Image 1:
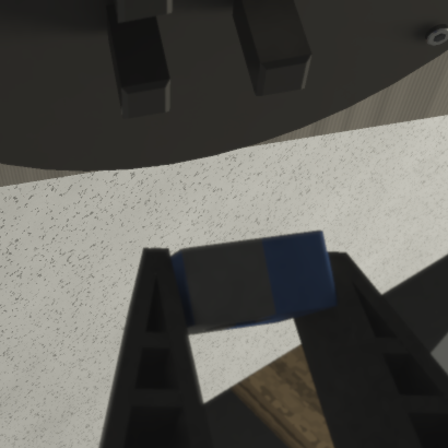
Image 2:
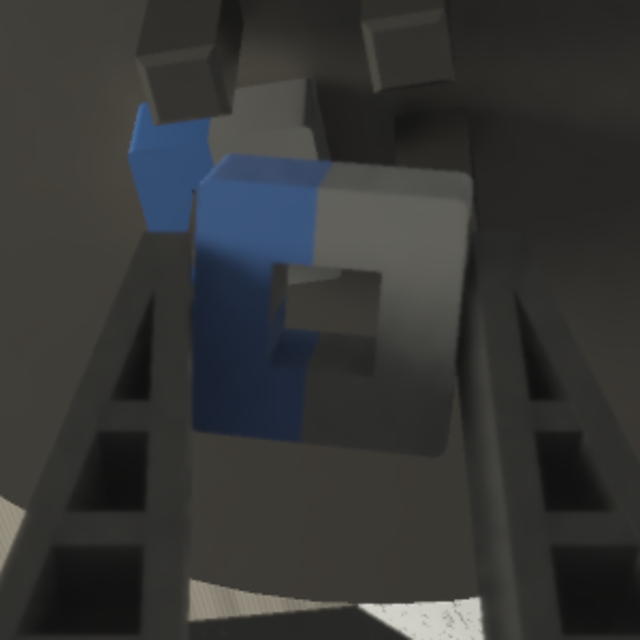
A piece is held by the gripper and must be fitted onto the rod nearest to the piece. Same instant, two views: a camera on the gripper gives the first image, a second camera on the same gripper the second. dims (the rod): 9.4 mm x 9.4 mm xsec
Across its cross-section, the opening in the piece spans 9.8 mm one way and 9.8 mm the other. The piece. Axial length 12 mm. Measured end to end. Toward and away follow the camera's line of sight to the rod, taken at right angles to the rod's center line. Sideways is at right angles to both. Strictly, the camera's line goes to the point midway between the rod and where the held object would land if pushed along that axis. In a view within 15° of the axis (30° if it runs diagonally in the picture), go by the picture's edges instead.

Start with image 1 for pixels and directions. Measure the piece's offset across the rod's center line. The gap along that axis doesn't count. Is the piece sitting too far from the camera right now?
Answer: No
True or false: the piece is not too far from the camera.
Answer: True
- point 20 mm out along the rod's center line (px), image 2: (411, 150)
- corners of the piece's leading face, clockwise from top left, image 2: (222, 152), (474, 172), (451, 413), (210, 388)
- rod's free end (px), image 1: (146, 103)
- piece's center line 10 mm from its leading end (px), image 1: (236, 309)
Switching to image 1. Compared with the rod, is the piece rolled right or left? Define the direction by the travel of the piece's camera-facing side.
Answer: right
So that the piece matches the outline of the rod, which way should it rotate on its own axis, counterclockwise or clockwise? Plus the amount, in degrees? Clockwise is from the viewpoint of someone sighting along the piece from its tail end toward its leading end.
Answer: counterclockwise, 12 degrees
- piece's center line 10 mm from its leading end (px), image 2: (326, 312)
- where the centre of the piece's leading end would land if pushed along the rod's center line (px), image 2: (344, 85)
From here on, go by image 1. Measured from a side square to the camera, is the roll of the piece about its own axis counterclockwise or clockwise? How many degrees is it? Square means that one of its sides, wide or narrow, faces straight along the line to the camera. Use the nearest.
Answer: clockwise, 22 degrees
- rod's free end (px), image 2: (408, 56)
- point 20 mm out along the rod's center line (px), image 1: (163, 184)
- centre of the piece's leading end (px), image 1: (226, 253)
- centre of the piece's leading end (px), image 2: (338, 284)
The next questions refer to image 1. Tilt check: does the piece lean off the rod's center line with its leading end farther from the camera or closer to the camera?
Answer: closer
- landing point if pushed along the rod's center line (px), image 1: (187, 87)
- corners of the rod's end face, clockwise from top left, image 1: (127, 94), (165, 87), (165, 112), (128, 118)
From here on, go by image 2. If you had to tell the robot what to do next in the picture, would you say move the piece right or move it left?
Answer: I'd say move it right.
